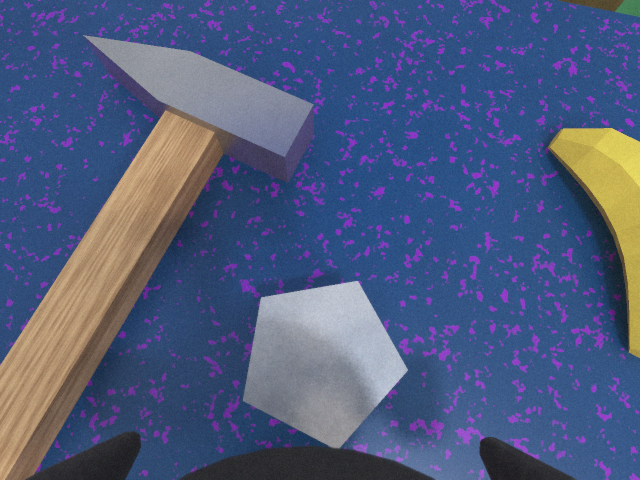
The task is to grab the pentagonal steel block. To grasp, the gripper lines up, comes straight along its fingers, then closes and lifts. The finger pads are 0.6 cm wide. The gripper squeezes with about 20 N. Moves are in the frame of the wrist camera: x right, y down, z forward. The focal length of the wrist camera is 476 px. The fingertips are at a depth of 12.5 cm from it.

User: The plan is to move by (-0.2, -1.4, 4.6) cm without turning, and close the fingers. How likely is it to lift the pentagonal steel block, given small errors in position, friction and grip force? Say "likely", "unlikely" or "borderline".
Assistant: borderline

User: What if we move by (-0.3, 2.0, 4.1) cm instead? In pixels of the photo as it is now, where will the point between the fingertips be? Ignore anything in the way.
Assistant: (303, 450)

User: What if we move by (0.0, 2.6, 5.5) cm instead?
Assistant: (313, 451)

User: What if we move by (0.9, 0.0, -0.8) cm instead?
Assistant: (345, 458)

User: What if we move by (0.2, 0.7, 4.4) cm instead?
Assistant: (320, 412)

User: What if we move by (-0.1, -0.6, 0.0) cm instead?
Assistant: (306, 420)

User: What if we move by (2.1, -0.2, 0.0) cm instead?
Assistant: (390, 435)
